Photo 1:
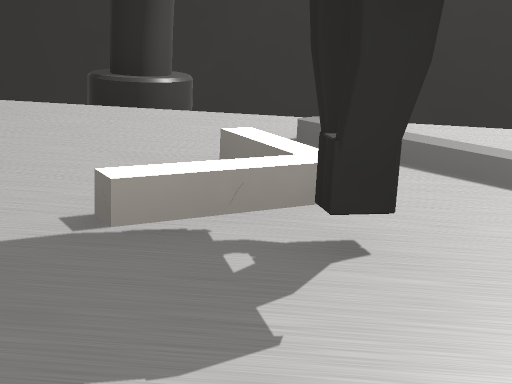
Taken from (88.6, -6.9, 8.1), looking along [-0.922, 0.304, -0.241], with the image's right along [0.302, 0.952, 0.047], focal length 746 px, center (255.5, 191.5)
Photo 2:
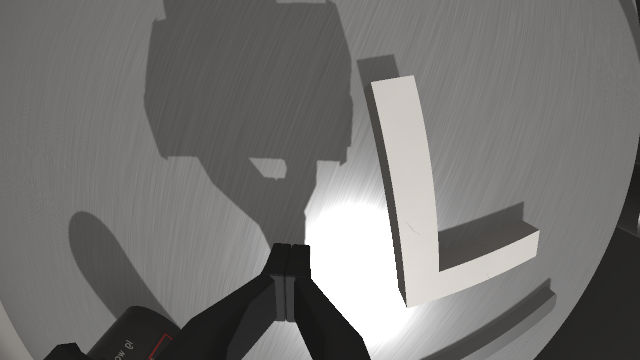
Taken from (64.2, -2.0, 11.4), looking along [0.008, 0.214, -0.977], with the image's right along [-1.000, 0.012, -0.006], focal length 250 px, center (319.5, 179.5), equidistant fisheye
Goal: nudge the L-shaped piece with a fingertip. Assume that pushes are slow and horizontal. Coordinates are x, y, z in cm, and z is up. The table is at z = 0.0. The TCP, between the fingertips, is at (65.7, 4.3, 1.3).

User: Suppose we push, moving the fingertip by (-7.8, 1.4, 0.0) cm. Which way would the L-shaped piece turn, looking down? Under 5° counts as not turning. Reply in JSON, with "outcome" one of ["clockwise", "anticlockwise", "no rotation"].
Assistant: {"outcome": "anticlockwise"}
